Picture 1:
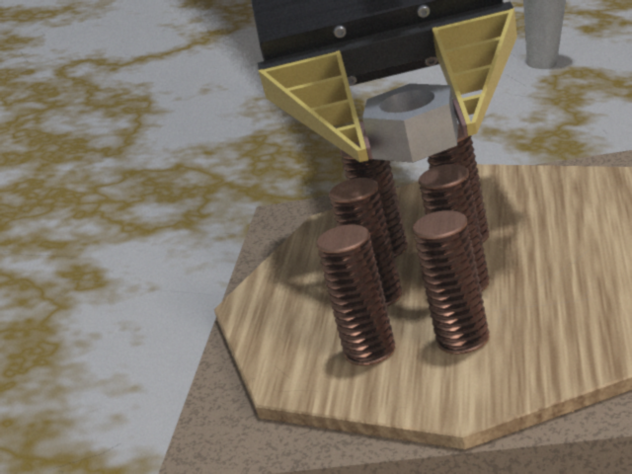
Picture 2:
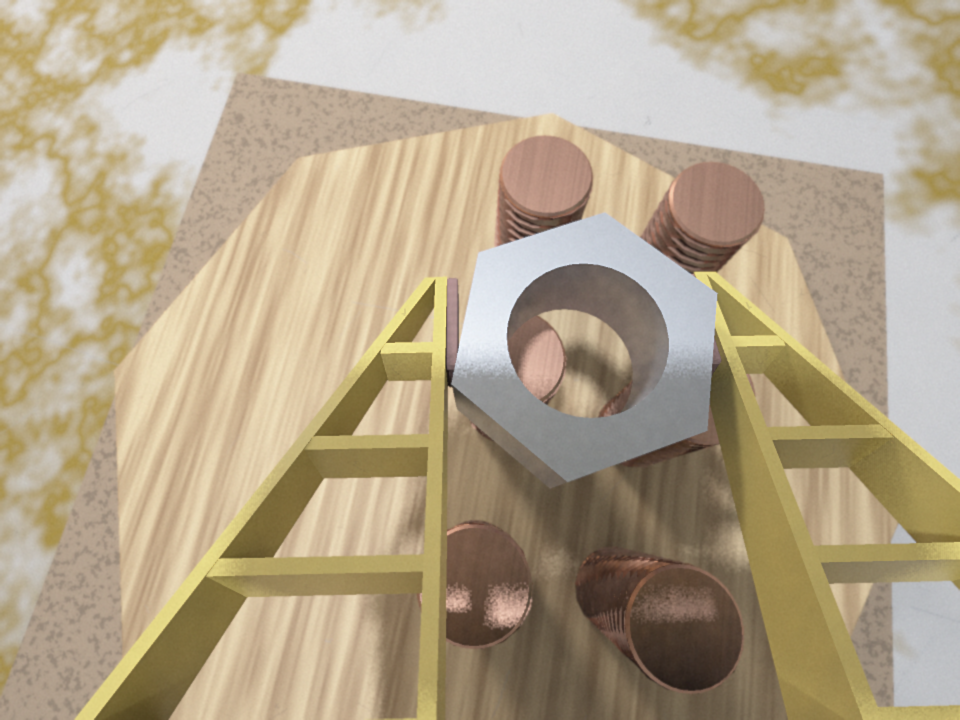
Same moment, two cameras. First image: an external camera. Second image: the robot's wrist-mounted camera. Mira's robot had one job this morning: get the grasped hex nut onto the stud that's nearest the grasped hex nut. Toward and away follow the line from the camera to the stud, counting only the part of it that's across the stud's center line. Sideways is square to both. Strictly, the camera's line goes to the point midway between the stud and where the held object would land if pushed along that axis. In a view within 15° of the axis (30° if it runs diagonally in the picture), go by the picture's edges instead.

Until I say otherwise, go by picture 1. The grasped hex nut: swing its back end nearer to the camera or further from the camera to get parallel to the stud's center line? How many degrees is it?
0.0 deg
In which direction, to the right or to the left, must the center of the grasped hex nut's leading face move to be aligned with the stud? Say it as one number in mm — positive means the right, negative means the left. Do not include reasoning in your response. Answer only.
8
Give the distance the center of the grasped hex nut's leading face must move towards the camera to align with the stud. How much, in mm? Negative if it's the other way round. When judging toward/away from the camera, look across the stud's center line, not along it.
6
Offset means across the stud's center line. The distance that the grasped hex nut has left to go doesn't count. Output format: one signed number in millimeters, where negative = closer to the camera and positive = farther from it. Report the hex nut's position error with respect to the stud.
6
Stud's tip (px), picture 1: (443, 174)
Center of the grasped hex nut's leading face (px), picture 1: (415, 142)
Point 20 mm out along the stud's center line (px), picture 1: (433, 126)
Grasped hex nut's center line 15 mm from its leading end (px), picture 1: (407, 106)
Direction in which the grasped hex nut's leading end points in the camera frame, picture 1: [0.22, 0.88, 0.43]
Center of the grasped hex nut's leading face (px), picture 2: (567, 371)
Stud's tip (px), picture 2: (514, 357)
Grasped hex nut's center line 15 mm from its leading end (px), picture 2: (584, 342)
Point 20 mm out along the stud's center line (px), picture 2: (522, 319)
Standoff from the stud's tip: 13 mm
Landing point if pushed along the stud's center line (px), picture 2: (556, 388)
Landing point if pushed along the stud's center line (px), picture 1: (421, 173)
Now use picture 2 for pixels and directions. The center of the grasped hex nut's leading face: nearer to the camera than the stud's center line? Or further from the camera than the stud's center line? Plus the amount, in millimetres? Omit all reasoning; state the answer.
Nearer, 3 mm
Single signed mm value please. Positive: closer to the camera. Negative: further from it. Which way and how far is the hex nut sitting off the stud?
3
